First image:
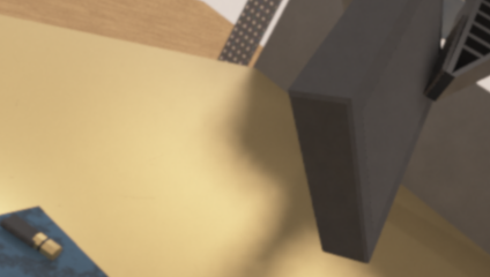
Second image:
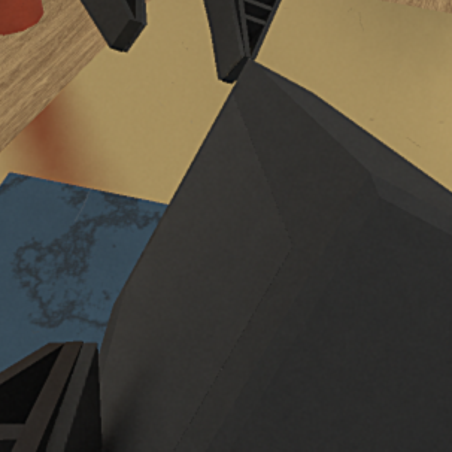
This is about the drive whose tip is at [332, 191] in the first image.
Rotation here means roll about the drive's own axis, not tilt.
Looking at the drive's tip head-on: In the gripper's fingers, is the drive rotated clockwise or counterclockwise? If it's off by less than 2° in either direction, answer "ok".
counterclockwise
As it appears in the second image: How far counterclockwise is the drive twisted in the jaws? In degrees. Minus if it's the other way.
-29
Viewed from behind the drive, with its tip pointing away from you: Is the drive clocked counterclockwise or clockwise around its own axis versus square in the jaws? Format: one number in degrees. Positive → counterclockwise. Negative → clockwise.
-29
